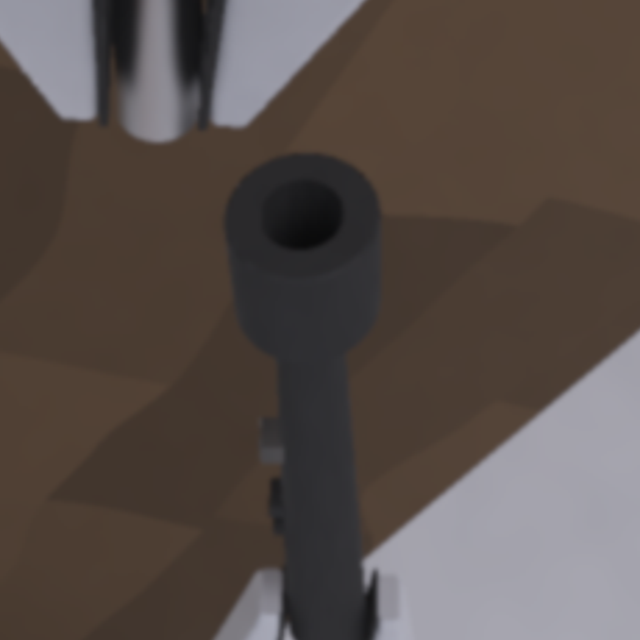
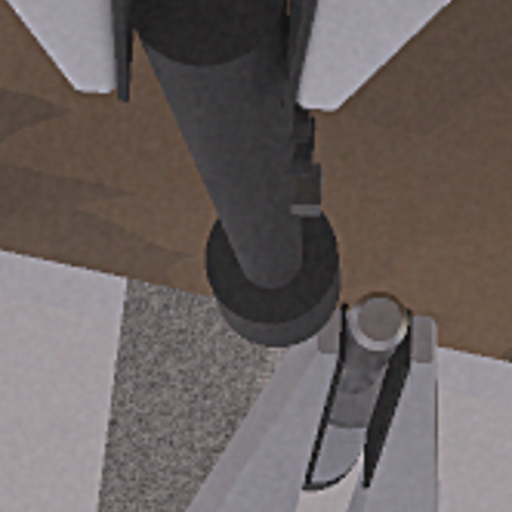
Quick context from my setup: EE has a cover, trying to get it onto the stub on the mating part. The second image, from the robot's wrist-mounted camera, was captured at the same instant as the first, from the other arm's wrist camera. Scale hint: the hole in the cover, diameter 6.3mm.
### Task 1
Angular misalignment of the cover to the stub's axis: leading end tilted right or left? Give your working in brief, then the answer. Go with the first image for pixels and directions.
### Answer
Leading end at (301, 214)
50 mm back along its center line: (321, 514)
If it were straight, that would be at (265, 512)
The difference has a component of 55.6 px right
At about 10.11 px/mm, that's 55.6 / 10.11 = 5.5 mm
Its tail end leans asin(5.5 / 50) = 6° that way, so its leading end points left
Final answer: left
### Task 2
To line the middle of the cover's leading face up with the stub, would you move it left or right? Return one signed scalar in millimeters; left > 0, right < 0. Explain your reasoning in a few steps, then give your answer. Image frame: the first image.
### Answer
Leading end at (301, 214), stub at (157, 113)
Gap along the axis ≈ 11.3 mm
Pushed straight on, it lands at (313, 116)
Its miss has a component of 155.9 px right
Scale that way ≈ 14.62 px/mm
Offset = 155.9 / 14.62 = 10.7 mm
Final answer: 10.7
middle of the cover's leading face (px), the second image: (278, 285)
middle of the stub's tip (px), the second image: (379, 319)
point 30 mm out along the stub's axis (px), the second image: (418, 249)
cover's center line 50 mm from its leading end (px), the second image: (240, 127)
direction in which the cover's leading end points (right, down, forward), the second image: [0.11, -0.01, 0.99]
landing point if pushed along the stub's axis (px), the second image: (271, 309)
